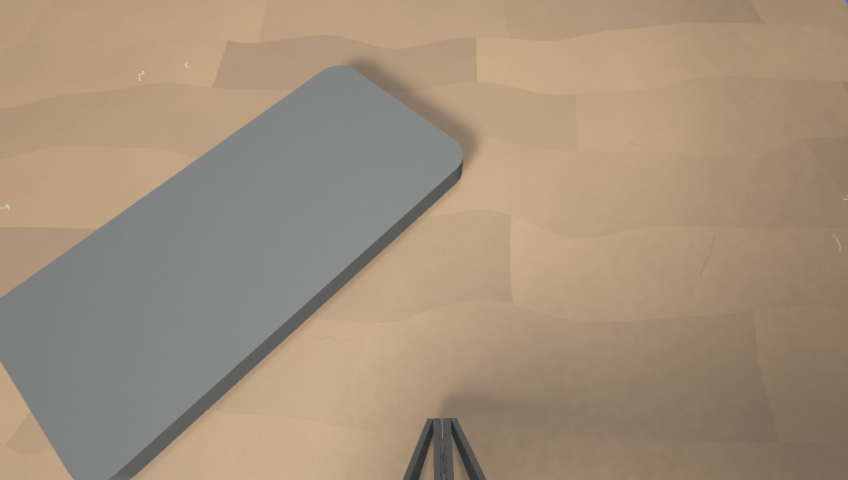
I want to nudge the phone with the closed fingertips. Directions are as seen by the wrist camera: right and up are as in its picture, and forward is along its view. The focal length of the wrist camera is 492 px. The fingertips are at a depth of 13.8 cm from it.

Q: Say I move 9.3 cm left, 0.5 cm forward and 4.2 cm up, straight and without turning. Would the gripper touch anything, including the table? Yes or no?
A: No
